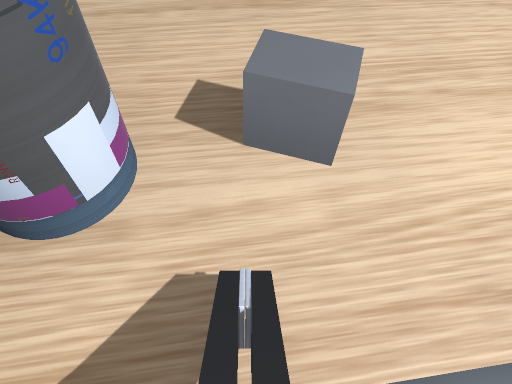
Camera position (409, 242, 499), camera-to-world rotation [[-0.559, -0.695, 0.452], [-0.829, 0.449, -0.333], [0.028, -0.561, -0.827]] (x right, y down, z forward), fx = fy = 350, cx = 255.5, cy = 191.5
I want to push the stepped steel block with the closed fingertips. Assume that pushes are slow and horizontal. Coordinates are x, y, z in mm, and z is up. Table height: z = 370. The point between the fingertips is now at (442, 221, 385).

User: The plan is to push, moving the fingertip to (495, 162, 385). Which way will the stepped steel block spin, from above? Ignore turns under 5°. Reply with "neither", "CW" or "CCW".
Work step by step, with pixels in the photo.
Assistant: The push goes from (245, 287) to (289, 122).
In the photo, it goes mostly up.
The center of mass is at (301, 95).
The push's line passes through the center of mass.
Pushing up, through the center of mass, slides it with almost no turn.
Answer: neither

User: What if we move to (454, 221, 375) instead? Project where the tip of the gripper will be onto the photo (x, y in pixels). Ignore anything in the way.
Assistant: (227, 269)
